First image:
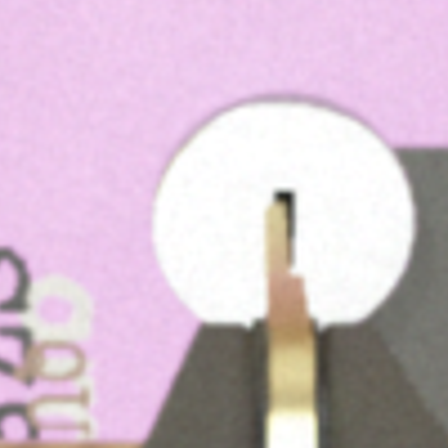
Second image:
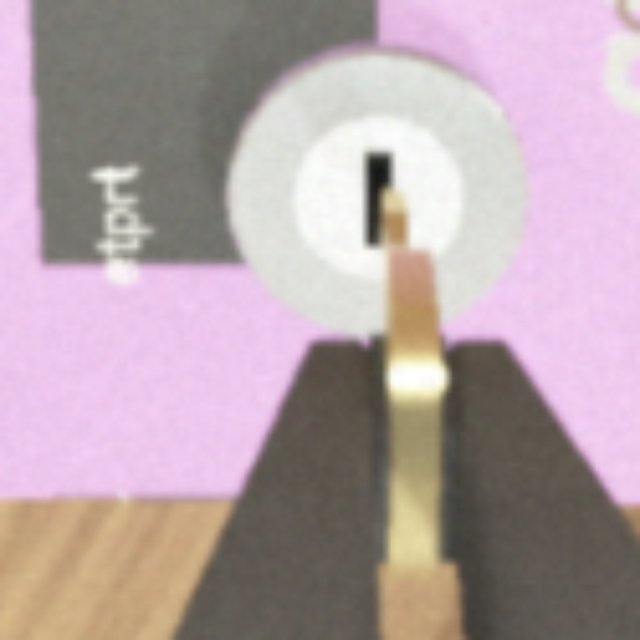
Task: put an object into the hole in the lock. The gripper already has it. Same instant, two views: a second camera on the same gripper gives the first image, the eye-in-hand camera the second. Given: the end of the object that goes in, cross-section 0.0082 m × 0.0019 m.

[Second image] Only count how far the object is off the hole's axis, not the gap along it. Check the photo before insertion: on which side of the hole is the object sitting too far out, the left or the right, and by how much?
The right, 1.2 mm
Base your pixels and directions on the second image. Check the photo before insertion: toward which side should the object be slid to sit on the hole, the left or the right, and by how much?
The left, 1.2 mm
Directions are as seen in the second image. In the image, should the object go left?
Yes
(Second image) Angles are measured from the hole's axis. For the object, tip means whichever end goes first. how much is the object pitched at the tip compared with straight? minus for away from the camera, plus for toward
+3°
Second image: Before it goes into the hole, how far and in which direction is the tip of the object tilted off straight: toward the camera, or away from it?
3° toward the camera
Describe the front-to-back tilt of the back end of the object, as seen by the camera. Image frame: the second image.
Leaning away from the camera
